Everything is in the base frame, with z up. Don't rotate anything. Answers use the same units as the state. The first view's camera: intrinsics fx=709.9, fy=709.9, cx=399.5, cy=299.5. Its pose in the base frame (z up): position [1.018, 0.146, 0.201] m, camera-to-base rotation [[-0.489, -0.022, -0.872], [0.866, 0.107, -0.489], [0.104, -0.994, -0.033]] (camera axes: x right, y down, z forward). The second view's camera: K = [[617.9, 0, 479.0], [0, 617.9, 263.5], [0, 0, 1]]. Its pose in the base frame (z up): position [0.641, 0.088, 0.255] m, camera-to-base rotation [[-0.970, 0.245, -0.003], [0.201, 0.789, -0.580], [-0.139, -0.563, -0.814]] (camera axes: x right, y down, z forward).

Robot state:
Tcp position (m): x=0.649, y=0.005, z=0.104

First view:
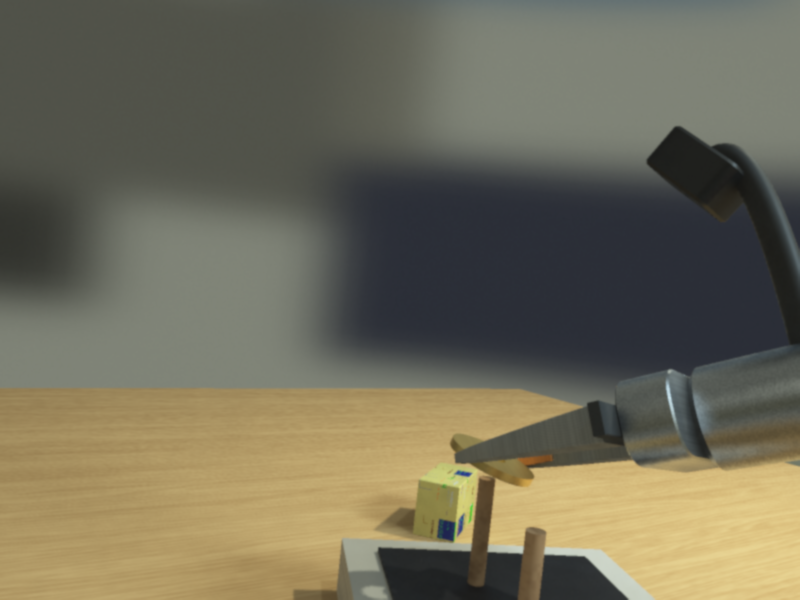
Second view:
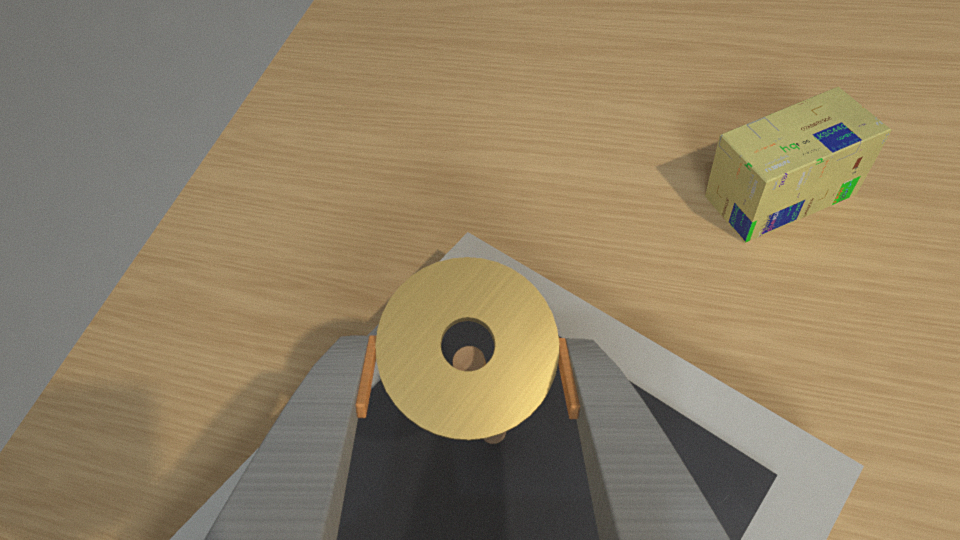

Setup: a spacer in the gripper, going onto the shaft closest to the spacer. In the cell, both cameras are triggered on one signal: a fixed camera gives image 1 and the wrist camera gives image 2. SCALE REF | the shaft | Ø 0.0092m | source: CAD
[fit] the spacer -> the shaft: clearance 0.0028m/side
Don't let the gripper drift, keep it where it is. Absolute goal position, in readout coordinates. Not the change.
x=0.649, y=0.005, z=0.104

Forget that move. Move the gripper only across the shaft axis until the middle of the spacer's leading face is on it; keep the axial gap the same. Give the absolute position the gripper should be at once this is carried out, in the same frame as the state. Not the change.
x=0.650, y=0.005, z=0.104
